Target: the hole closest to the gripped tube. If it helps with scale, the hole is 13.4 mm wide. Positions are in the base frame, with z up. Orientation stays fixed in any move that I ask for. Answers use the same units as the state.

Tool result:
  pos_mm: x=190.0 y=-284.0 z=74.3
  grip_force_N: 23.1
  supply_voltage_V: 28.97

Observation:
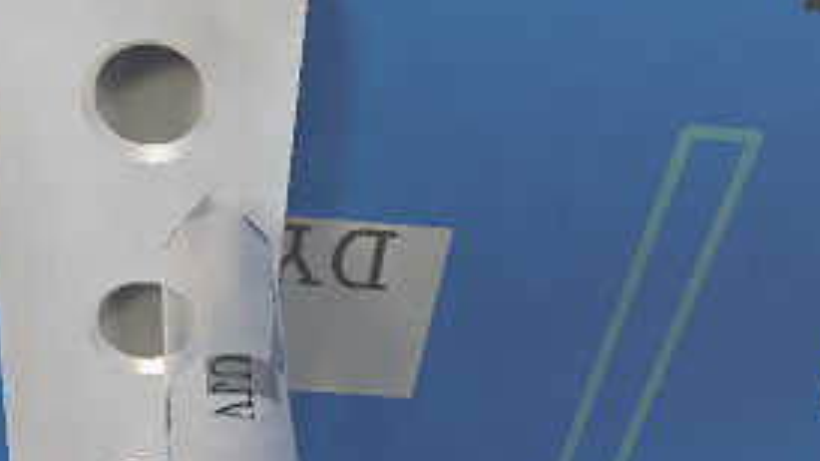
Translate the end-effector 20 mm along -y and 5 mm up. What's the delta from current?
x=0.0 y=-20.0 z=5.0

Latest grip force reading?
23.1 N
